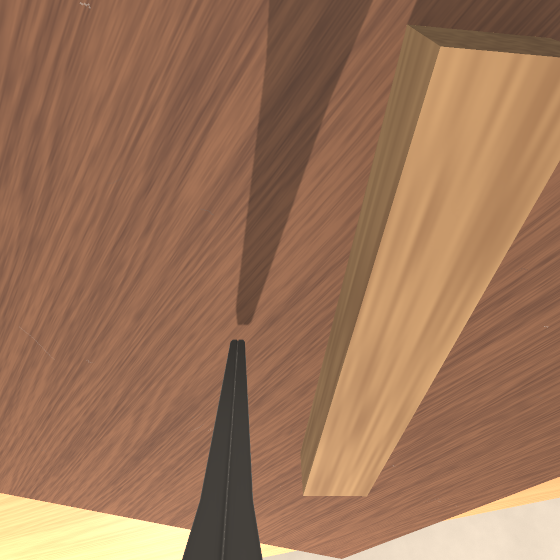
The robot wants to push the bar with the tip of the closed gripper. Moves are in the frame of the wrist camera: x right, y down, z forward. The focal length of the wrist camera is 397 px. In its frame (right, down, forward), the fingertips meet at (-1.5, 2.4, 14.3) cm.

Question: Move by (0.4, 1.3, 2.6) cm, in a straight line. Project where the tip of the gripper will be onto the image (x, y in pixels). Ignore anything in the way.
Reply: (253, 365)

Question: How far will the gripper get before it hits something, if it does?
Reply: About 1.6 cm

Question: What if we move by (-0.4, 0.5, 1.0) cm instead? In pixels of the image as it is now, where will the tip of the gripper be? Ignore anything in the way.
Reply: (231, 355)

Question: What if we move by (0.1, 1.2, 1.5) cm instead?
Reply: (244, 370)
